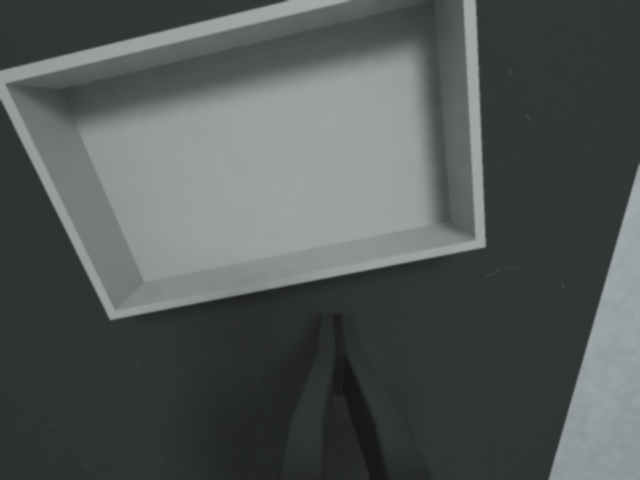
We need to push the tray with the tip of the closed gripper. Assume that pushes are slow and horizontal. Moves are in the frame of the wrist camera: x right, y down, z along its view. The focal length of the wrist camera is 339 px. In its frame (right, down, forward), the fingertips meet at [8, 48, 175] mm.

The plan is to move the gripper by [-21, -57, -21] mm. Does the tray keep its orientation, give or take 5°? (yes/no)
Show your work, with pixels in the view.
The push goes from [335, 332] to [291, 220].
In the view, it goes mostly up.
The center of mass is at [268, 161].
The push's line passes through the center of mass.
Pushing up, through the center of mass, slides it with almost no turn.
Answer: yes
